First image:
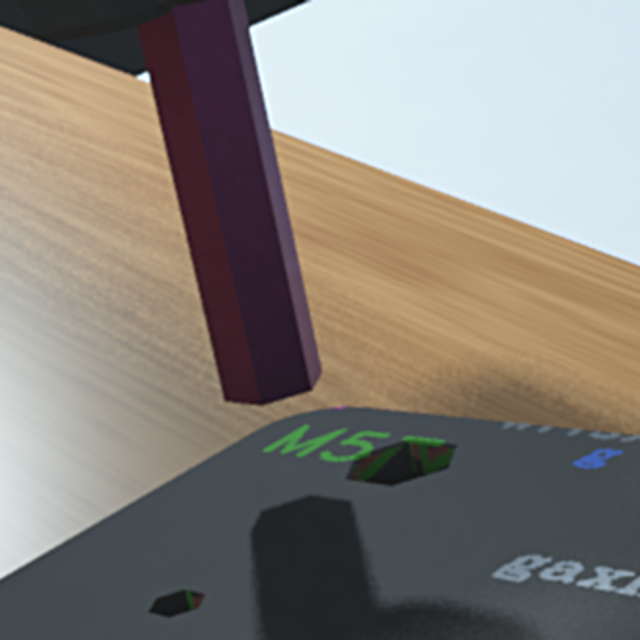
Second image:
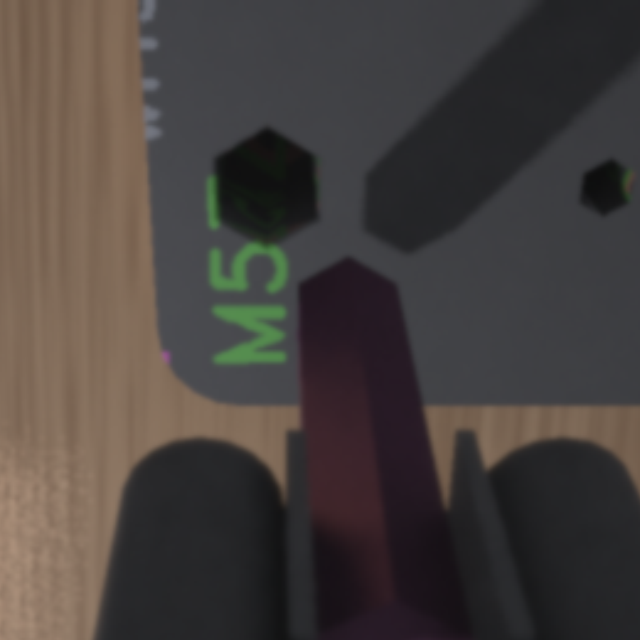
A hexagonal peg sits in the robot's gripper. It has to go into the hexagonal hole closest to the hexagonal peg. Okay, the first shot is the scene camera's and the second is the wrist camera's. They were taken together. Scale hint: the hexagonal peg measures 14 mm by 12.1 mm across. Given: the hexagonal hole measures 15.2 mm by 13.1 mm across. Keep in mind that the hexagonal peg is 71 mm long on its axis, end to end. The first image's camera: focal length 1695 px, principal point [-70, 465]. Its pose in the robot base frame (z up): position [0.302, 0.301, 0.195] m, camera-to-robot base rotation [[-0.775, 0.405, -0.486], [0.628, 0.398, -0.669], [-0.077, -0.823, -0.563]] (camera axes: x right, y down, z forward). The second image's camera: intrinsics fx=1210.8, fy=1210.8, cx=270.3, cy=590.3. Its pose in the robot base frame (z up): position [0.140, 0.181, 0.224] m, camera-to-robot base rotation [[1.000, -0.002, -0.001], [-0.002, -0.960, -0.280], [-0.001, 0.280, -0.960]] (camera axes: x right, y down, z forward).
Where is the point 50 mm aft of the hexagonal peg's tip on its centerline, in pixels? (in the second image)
[371, 524]
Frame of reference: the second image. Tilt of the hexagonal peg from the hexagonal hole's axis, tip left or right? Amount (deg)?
0°
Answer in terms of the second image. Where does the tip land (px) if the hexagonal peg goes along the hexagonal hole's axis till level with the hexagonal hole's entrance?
[341, 269]
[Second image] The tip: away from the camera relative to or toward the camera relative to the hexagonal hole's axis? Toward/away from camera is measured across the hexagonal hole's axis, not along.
Away
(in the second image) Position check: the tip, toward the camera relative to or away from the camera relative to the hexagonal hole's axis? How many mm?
Away, 11.4 mm
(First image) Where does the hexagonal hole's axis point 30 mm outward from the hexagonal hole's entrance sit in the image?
[357, 253]
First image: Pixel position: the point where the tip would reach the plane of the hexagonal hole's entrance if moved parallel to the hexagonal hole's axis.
[295, 482]
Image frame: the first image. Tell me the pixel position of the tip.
[273, 387]
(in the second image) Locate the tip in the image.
[346, 310]
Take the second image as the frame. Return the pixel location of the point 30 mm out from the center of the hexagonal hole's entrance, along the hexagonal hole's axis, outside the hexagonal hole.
[267, 274]
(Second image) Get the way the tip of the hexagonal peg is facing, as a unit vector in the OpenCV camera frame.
[0.01, -0.57, 0.82]
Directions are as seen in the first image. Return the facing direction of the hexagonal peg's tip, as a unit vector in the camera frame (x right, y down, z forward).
[0.27, 0.91, 0.31]
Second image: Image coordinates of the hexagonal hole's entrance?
[267, 188]
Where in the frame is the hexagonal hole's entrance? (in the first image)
[401, 461]
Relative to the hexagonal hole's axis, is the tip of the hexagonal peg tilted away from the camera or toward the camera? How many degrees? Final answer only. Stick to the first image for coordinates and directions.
0°
